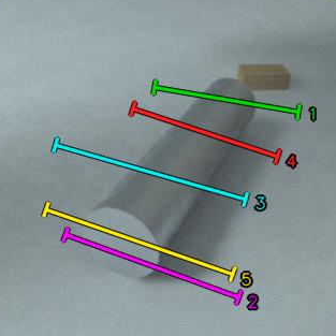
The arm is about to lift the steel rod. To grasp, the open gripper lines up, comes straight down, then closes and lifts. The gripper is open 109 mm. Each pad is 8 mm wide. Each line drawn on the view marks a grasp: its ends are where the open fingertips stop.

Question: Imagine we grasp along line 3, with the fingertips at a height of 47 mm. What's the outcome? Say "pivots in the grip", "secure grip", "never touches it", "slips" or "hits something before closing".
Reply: never touches it
